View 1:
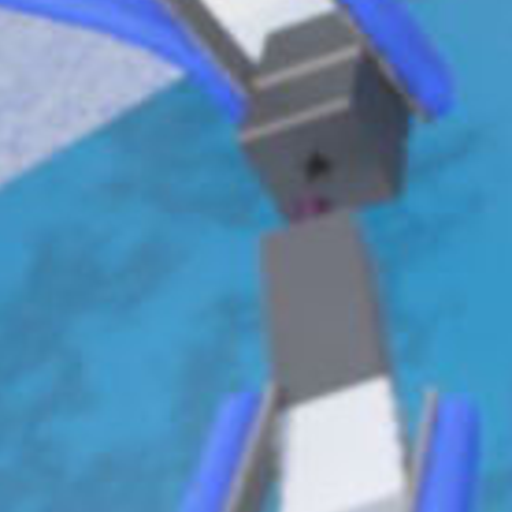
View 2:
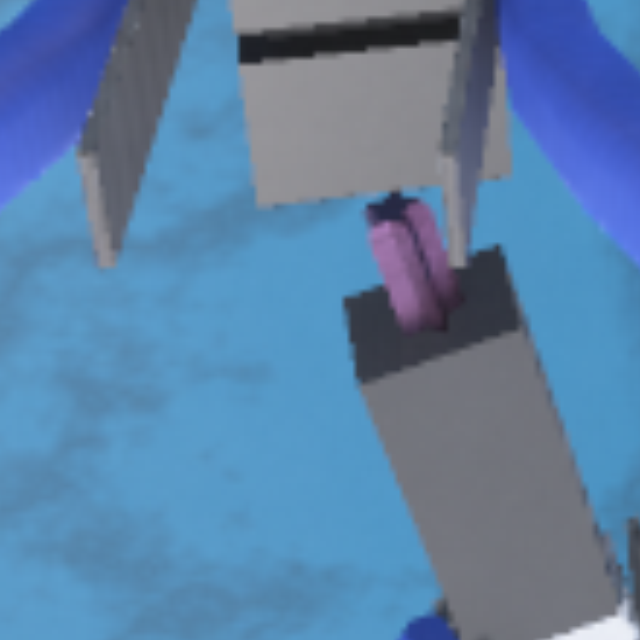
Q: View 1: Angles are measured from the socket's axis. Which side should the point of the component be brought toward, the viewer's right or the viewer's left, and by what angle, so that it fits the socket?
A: The viewer's right, 10.6°
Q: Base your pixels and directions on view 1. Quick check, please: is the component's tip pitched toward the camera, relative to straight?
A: No
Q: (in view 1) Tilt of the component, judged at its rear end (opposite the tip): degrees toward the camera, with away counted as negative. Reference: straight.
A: 3.9°
